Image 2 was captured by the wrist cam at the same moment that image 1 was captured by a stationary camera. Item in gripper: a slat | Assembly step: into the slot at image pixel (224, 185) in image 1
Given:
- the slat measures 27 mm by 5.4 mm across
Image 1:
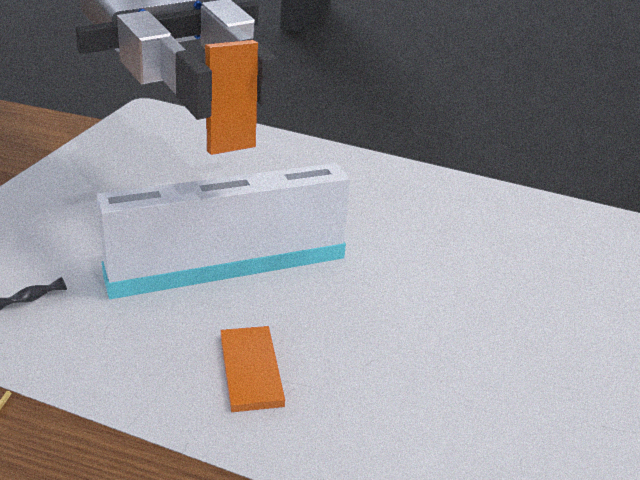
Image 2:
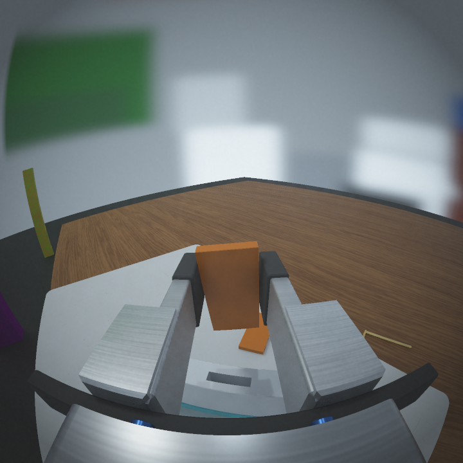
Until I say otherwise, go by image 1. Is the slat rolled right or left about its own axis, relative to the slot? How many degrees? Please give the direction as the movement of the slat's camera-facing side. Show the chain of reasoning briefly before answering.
Across its bottom, its midline runs from (208, 153) to (253, 145)
Matched to the slot, that would run from (206, 151) to (255, 147)
So it's rolled about 12° right
Final answer: Right, 12°

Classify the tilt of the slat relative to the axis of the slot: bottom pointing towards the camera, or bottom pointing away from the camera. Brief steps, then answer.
If it were straight, the slat would be seen about 62° from end-on
It's seen about 69° from end-on
Its tail end leans 69 - 62 = 7° away from the camera, so its bottom points towards the camera
Final answer: Towards

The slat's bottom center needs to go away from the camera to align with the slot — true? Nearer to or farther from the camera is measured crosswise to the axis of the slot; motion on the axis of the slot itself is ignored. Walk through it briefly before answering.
Image 1: bottom at (231, 149), slot at (224, 185)
Image 2: bottom at (236, 326), slot at (228, 379)
Let g be the gap along the axis, d the offset away from image 1's camera, and s the offset to the right in image 1
s ≈ 3.7 mm
In image 1 it looks 19.3 mm out along the axis: 0.86 g + 0.5 d = 19.3
In image 2 it looks 32.1 mm out along the axis: 0.45 g - 0.75 d + 0.48 s = 32.1
Solving: g = 34.1 mm, d = -20.0 mm
Final answer: Yes

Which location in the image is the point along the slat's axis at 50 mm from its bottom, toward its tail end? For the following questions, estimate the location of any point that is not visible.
(231, 57)

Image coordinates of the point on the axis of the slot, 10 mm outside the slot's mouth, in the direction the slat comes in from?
(224, 170)

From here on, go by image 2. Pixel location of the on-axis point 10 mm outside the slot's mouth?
(228, 372)

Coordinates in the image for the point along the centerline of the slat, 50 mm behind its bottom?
(227, 259)

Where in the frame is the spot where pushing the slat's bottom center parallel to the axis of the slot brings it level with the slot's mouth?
(237, 356)

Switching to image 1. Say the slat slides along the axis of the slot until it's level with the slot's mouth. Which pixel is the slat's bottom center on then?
(231, 203)
